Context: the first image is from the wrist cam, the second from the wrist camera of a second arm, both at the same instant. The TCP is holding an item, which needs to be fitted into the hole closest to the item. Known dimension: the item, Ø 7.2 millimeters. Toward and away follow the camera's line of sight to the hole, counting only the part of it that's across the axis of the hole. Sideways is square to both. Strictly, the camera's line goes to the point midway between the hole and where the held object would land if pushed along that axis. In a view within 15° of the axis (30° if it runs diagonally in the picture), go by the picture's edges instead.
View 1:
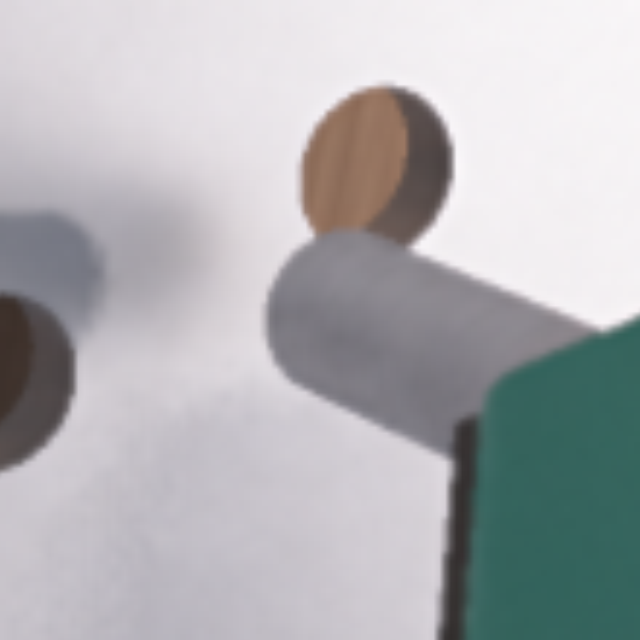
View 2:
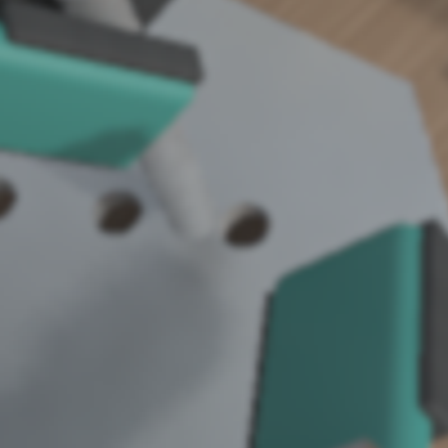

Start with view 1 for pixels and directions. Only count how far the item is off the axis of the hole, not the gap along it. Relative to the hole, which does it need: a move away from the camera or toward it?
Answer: away

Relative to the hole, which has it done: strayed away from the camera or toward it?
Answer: toward

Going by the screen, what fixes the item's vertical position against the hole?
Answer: Bring it higher

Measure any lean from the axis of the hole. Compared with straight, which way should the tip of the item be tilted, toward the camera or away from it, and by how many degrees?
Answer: Toward the camera, 3°
